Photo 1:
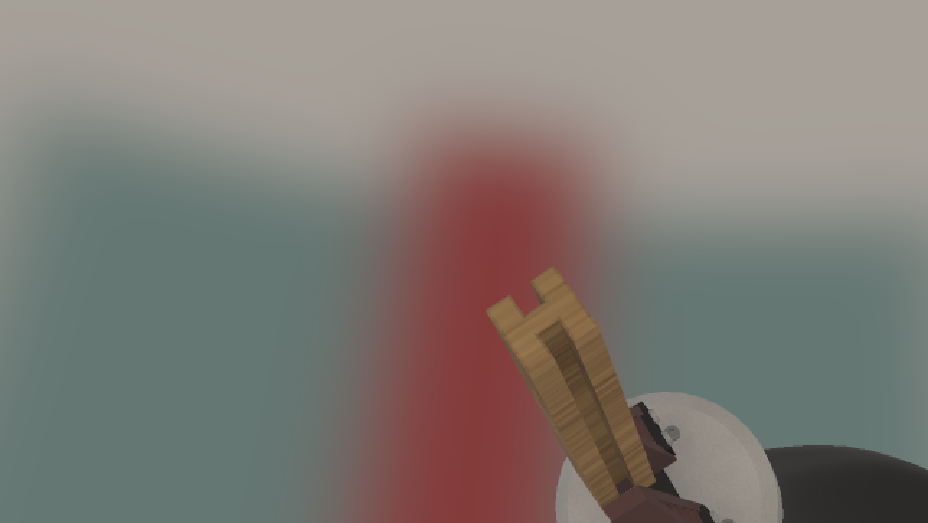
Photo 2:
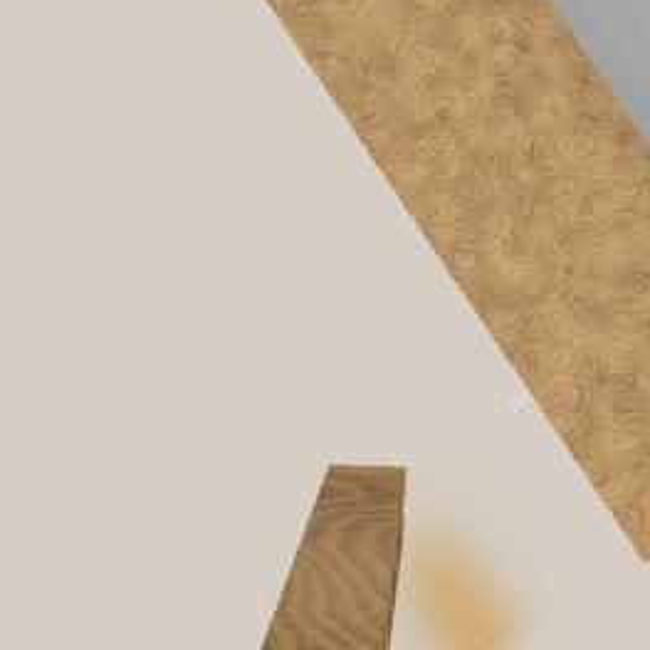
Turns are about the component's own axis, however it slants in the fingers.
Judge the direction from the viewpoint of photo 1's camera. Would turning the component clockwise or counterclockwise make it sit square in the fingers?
Clockwise
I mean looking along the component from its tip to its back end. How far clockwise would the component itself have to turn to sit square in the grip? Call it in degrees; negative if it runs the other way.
5
